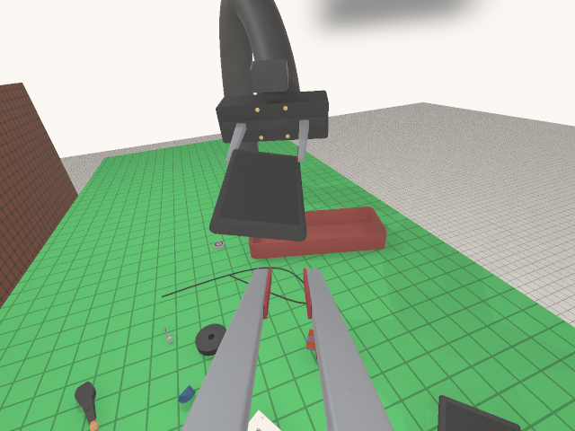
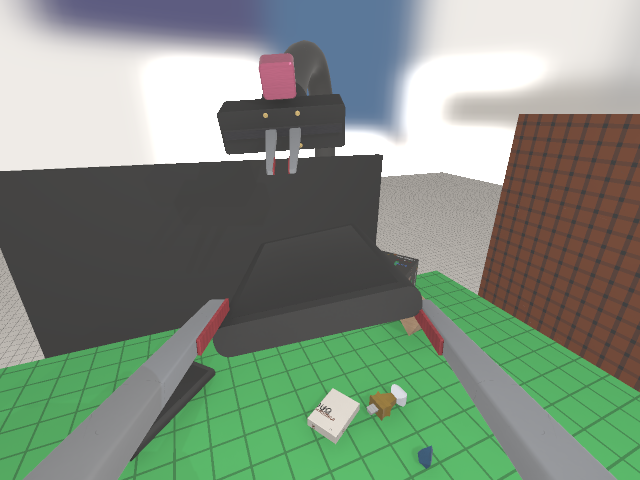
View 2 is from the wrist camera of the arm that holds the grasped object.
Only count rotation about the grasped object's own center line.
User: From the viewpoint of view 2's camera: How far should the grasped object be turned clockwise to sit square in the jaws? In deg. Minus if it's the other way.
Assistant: 11.9

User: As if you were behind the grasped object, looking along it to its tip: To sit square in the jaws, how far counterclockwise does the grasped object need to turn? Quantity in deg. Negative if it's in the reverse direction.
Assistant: -11.9
